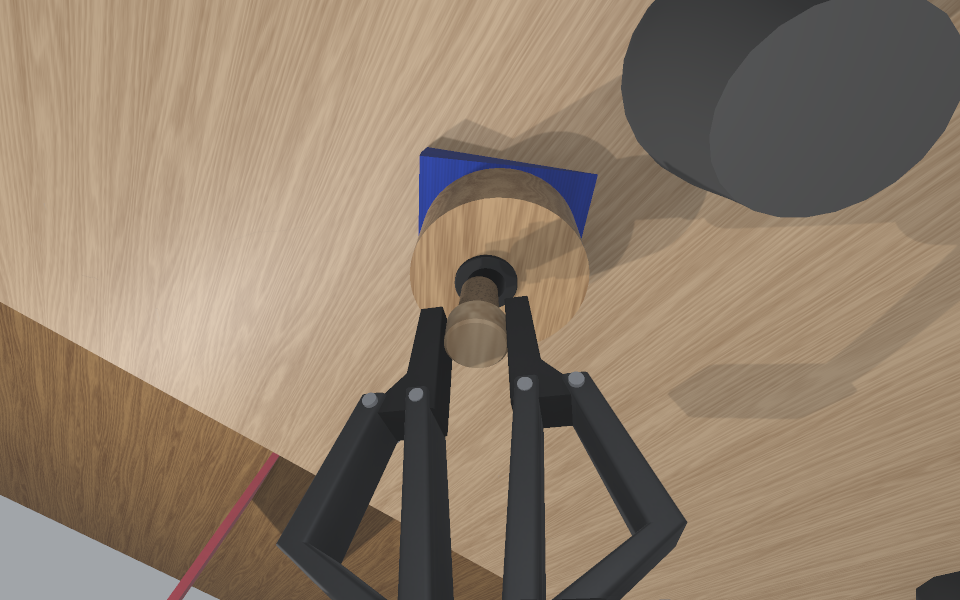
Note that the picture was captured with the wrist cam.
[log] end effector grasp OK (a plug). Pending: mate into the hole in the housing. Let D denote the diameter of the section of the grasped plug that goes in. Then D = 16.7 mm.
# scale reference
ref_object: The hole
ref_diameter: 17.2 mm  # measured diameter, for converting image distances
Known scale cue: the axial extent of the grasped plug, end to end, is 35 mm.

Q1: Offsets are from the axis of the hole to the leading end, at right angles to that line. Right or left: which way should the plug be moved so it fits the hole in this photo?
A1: right

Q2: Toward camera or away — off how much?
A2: 1.8 mm toward the camera.

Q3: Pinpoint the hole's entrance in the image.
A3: (486, 284)

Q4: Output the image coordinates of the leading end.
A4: (479, 291)

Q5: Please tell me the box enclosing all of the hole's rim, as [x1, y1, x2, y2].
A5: [466, 268, 505, 300]

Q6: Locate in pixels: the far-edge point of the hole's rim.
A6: (485, 300)

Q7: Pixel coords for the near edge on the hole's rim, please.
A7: (487, 268)

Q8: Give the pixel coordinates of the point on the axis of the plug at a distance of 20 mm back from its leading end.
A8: (477, 321)

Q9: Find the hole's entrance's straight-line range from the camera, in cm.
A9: 18.9 cm

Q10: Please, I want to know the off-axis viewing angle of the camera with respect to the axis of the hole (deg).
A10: 33

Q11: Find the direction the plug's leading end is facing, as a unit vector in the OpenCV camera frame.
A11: [0.03, -0.58, 0.82]

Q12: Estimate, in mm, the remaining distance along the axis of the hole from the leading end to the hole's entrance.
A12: 8.3 mm

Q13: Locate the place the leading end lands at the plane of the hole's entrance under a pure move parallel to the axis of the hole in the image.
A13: (480, 281)
